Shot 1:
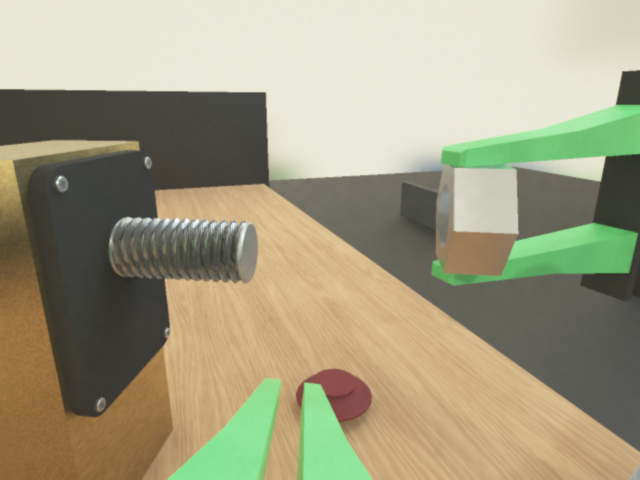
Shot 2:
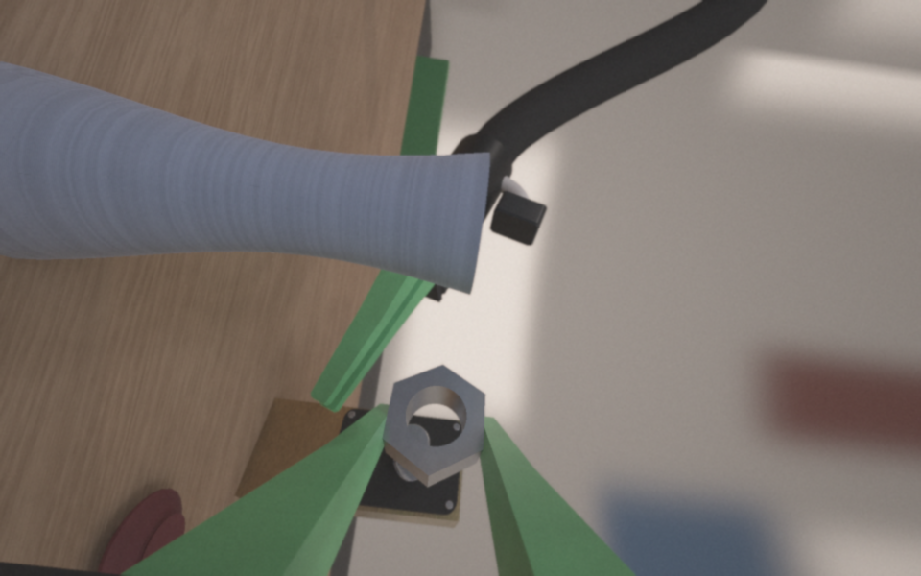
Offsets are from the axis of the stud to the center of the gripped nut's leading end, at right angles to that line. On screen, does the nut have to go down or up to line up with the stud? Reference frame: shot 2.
Up
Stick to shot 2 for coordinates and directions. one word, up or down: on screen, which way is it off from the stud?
down
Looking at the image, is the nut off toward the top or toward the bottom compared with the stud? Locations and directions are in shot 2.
It's off toward the bottom of the image.
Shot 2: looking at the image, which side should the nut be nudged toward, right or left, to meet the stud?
left
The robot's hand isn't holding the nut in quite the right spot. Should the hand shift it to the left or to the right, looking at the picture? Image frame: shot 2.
It should shift it to the left.
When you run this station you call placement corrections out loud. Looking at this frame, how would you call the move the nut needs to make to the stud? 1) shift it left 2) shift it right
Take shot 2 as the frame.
1
